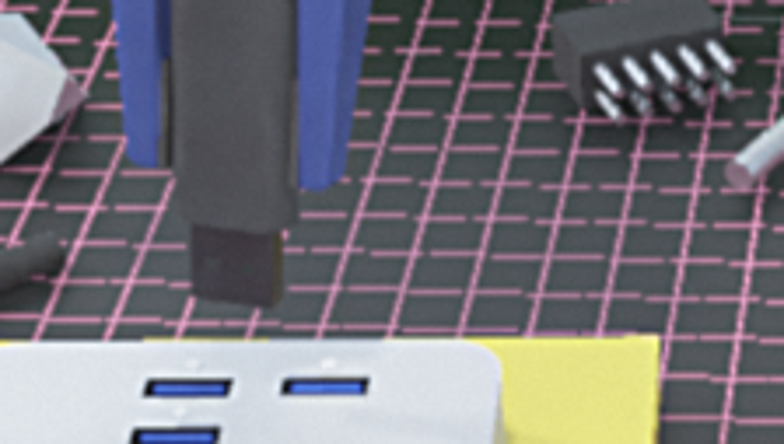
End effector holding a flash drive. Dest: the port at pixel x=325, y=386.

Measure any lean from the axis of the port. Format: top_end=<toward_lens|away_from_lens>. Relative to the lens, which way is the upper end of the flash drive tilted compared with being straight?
top_end=away_from_lens
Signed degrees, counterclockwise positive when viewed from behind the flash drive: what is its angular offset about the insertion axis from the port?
-15
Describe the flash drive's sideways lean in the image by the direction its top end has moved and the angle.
Right, 6°
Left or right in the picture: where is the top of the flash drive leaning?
Right
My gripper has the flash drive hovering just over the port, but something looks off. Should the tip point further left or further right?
Further right.
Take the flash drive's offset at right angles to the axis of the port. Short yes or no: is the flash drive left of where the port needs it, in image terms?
Yes
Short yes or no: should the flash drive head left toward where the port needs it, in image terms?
No
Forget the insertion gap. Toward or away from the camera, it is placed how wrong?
Too far away from the camera
